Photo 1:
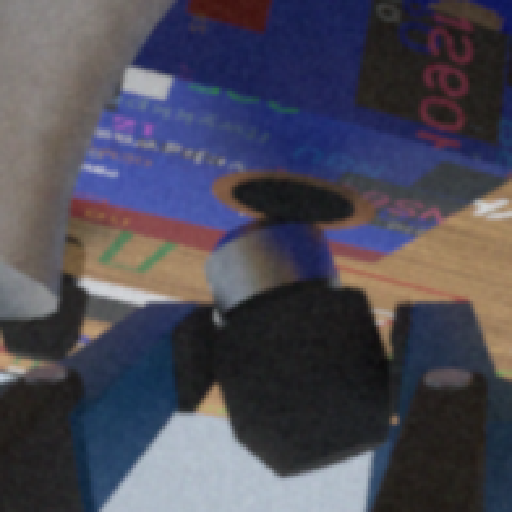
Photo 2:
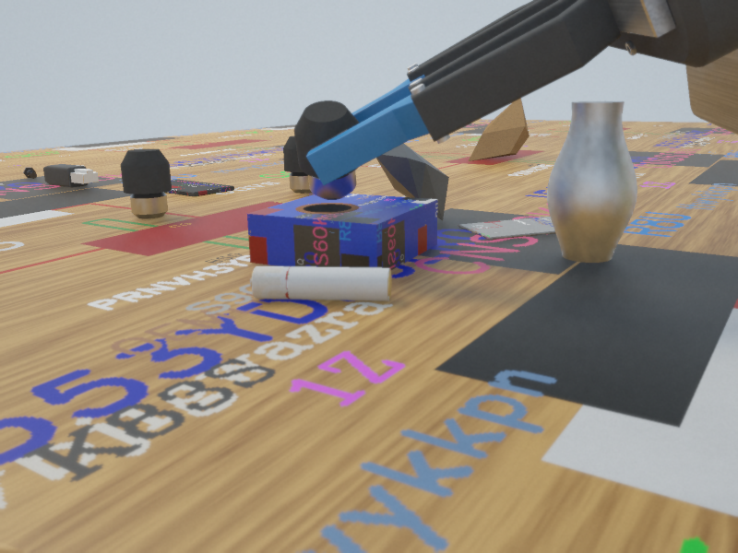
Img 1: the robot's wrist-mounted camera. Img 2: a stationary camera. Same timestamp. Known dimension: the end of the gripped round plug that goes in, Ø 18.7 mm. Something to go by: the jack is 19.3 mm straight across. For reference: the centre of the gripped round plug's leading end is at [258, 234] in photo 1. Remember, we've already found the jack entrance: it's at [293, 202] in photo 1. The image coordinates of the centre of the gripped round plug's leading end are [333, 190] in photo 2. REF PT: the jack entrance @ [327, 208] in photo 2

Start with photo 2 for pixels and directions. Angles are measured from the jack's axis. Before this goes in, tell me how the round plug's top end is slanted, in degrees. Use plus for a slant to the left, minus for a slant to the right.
+3.6°

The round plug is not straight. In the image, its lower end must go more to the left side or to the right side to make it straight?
left

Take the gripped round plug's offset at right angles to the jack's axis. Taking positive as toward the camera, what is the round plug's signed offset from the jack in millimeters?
-4 mm

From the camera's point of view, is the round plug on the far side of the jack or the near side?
The far side

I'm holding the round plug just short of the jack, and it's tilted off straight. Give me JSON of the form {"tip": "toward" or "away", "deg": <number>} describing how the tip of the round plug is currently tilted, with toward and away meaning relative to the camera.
{"tip": "away", "deg": 26.2}

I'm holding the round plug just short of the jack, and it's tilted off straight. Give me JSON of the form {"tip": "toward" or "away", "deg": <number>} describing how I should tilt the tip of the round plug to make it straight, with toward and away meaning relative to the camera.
{"tip": "toward", "deg": 26.2}

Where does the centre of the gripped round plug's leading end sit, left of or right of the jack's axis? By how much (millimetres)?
Right, 3 mm

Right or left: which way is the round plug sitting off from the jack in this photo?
right
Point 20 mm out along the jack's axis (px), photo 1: [272, 329]
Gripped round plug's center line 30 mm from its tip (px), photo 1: [321, 425]
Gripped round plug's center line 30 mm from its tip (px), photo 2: [326, 123]
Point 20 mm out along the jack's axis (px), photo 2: [325, 157]
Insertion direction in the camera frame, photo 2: [0.02, 0.96, 0.27]
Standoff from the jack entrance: 6 mm
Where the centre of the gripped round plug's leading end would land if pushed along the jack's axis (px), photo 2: [334, 206]
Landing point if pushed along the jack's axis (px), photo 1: [265, 194]
